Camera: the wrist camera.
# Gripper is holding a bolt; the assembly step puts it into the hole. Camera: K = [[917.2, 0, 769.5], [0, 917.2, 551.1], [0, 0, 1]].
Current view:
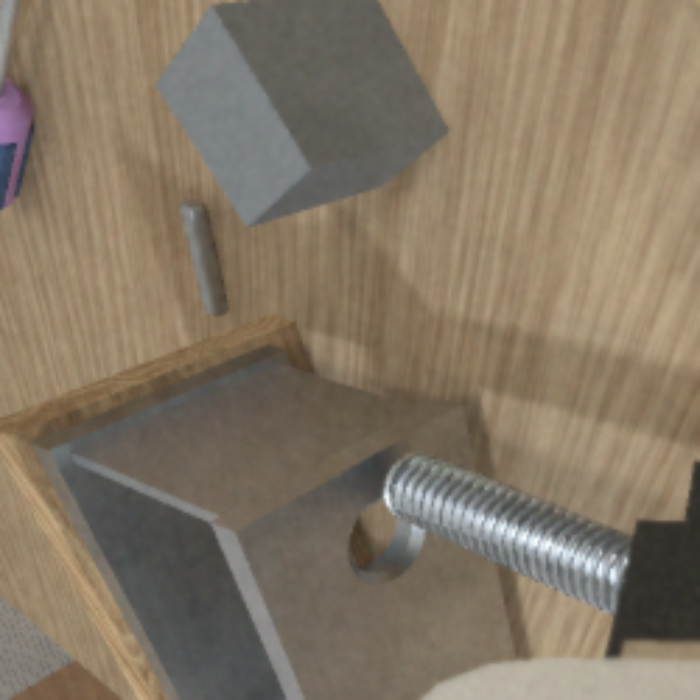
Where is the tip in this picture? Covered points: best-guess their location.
[412, 484]
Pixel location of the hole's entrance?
[388, 539]
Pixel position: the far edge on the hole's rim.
[414, 548]
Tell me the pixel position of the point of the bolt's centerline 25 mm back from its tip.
[495, 520]
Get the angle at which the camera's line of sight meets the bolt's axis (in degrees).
44°
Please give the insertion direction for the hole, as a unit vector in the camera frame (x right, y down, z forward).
[-0.88, -0.29, 0.38]
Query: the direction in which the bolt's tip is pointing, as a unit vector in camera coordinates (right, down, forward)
[-0.85, -0.32, 0.42]
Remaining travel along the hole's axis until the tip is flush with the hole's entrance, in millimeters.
5.1 mm
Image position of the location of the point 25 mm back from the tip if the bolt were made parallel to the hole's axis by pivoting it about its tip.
[500, 517]
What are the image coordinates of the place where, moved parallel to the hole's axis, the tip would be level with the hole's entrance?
[395, 478]
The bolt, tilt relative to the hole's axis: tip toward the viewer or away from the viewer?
Away
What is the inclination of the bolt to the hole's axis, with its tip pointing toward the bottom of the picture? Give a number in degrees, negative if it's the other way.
-2
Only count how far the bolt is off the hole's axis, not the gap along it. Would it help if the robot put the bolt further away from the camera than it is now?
Yes
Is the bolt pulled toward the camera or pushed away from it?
pulled
